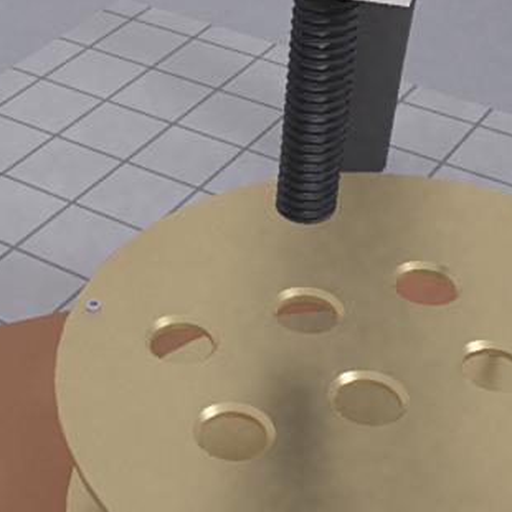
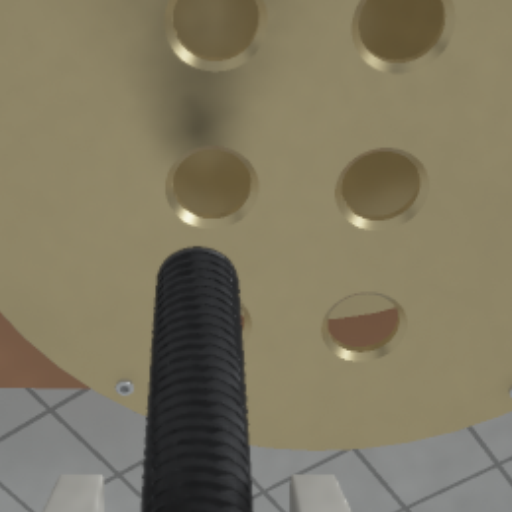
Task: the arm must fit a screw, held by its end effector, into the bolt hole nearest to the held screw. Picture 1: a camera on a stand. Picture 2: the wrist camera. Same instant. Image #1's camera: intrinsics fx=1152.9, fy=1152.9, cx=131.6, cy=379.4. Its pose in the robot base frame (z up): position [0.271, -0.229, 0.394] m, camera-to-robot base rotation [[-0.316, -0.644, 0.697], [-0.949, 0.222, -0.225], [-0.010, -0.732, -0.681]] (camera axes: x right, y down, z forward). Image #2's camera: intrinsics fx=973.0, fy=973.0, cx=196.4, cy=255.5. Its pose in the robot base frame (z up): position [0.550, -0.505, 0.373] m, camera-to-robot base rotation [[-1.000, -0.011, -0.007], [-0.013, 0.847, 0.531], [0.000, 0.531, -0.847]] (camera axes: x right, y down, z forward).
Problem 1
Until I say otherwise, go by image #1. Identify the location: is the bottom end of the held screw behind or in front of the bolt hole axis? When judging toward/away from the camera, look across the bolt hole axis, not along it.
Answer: behind
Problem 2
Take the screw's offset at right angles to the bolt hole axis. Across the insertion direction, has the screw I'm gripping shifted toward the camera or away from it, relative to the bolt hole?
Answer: It has shifted away from the camera.
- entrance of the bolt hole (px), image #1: (307, 310)
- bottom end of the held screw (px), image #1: (305, 208)
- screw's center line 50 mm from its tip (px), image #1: (320, 65)
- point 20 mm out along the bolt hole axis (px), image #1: (312, 263)
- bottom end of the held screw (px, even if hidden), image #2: (197, 279)
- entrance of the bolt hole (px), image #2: (212, 188)
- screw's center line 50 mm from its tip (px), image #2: (197, 422)
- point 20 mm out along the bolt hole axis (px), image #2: (213, 225)
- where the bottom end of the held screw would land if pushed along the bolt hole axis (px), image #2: (197, 197)
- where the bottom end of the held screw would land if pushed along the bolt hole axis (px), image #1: (294, 304)
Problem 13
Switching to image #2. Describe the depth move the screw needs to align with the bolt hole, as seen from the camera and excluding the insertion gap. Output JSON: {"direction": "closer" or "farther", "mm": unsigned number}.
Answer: {"direction": "closer", "mm": 3}
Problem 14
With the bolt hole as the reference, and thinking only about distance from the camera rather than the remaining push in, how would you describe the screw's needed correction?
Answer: Closer to the camera
